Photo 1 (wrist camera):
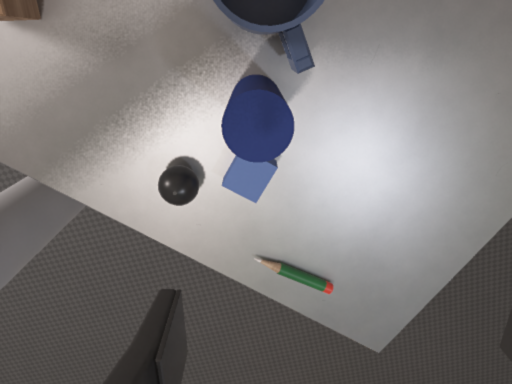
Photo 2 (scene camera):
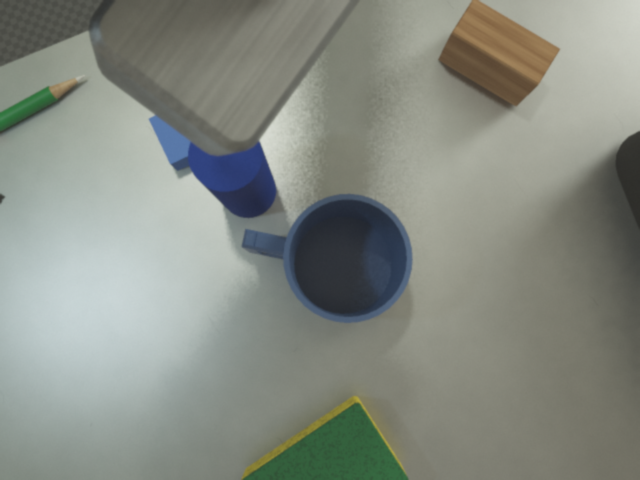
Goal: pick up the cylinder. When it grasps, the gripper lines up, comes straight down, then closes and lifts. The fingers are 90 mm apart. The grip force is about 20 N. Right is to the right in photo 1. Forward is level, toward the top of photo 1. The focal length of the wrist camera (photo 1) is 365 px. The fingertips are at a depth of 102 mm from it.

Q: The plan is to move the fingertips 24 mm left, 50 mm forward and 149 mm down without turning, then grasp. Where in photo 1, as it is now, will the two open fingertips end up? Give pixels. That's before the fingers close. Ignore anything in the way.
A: (180, 80) and (330, 78)

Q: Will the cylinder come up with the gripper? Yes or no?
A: No
